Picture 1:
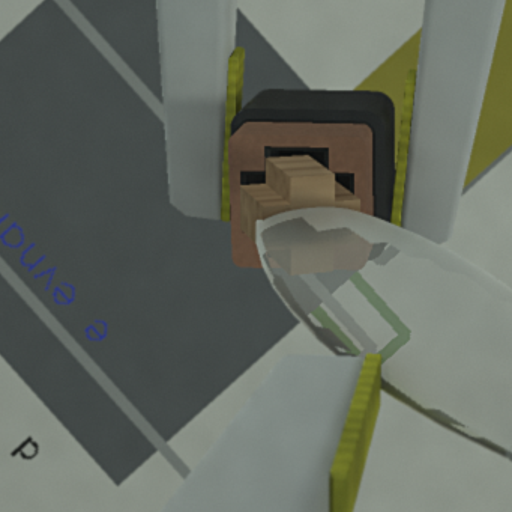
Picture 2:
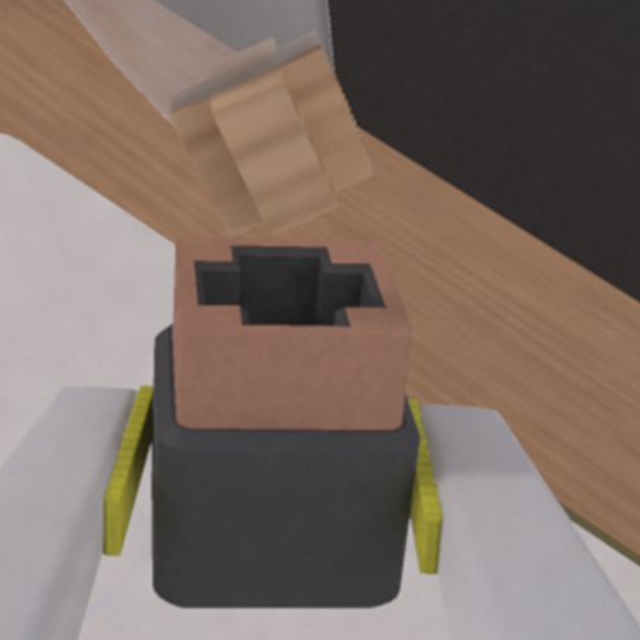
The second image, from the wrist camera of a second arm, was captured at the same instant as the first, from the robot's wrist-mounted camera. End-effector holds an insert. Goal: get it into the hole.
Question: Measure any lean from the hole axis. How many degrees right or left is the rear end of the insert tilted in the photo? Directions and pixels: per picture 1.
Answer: 27° right.
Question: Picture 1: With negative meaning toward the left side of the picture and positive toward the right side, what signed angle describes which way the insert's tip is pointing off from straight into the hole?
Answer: -27°
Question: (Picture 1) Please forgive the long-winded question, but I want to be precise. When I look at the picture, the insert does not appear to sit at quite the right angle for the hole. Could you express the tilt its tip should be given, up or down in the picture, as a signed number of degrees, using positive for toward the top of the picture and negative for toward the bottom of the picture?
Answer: -2°
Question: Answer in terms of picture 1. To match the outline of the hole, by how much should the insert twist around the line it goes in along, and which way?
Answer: Anticlockwise, 2°.
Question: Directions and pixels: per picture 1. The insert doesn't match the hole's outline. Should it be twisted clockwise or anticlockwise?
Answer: anticlockwise
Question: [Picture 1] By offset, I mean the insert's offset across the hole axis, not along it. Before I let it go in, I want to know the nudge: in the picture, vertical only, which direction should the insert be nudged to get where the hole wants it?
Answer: Down
